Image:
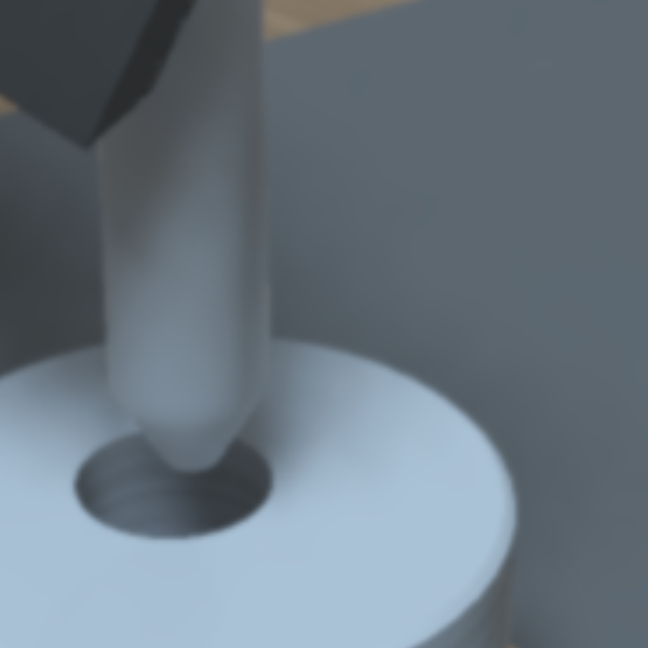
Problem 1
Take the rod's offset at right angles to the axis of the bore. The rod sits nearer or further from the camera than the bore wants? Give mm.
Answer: Nearer, 3.3 mm.
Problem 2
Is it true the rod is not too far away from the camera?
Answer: Yes
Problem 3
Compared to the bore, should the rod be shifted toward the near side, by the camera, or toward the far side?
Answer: Toward the far side, 3.3 mm.
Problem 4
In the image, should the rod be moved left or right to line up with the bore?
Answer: Left
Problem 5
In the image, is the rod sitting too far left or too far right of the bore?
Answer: Right
